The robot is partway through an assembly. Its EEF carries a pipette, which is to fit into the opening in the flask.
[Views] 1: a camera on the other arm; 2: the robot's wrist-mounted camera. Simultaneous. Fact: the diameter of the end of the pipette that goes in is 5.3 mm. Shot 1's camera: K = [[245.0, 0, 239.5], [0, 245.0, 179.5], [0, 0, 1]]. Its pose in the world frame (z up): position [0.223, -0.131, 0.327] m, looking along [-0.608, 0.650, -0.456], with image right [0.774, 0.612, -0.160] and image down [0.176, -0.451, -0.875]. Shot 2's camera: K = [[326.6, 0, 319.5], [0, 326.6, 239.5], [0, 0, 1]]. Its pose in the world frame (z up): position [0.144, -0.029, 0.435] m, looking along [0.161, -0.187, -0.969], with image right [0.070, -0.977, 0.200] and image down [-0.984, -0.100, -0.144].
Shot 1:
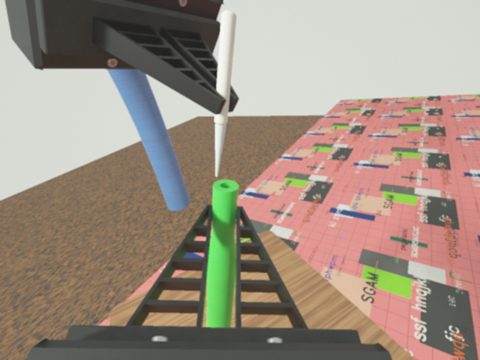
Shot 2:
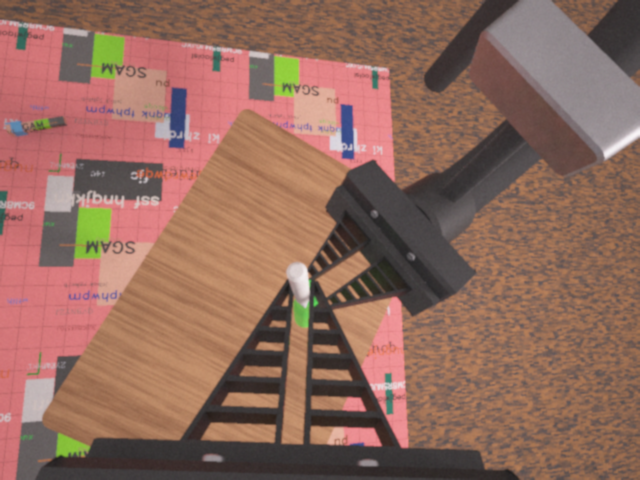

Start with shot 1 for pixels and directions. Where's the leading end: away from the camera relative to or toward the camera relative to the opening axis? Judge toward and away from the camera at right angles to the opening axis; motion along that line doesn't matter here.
away

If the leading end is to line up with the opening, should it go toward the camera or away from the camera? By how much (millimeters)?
toward, 6.3 mm

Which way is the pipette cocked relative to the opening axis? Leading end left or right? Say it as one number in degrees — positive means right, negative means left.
-2

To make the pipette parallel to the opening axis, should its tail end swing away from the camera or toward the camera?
toward

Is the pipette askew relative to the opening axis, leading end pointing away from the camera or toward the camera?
toward
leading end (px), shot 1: [216, 176]
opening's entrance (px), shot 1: [225, 185]
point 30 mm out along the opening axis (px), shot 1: [228, 125]
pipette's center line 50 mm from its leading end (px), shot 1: [224, 69]
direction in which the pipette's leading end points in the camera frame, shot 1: [-0.11, 0.90, 0.42]
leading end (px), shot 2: [304, 306]
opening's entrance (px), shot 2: [308, 292]
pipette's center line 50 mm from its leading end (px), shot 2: [300, 285]
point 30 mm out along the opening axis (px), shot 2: [311, 279]
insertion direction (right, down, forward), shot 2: [-0.06, 0.33, 0.94]
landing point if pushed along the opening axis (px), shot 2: [304, 307]
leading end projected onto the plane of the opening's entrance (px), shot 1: [216, 179]
